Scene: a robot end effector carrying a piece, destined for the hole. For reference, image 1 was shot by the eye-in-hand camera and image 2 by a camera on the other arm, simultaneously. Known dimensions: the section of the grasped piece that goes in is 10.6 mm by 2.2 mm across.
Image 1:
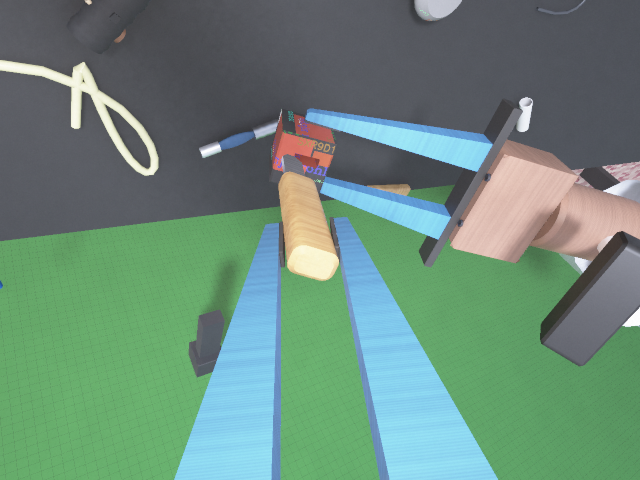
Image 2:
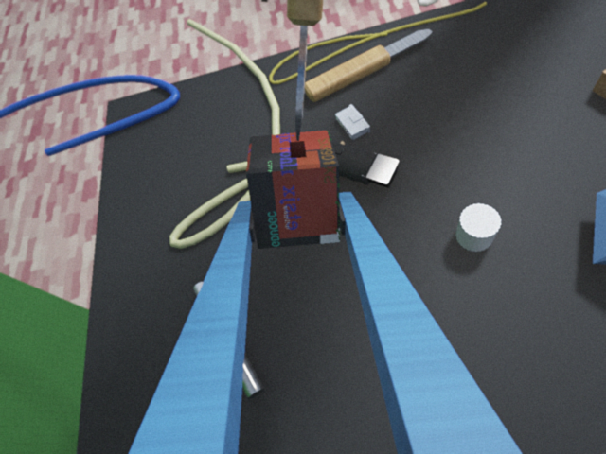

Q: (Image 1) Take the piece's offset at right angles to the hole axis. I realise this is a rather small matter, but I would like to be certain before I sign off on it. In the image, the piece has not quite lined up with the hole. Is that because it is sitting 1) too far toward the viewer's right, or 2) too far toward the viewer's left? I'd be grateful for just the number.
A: 2
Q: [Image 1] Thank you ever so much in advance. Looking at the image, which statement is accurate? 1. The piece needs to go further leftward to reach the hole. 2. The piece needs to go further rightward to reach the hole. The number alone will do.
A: 2
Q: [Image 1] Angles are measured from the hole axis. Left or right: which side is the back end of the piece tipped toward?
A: Right
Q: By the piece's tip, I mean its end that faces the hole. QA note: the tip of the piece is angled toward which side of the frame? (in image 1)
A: Left
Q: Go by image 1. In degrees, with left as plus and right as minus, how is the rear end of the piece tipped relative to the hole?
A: -2°
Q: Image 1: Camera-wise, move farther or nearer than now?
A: Farther
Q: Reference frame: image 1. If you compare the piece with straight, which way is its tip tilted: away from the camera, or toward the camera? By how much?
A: Away from the camera, 6 degrees
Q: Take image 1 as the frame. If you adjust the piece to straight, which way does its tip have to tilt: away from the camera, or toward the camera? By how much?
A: Toward the camera, 6 degrees
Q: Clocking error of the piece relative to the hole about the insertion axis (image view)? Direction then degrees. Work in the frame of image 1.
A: CW 6 deg
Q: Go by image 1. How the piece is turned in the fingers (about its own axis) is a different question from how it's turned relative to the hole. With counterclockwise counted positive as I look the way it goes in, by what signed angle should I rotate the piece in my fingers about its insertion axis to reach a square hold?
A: 27°
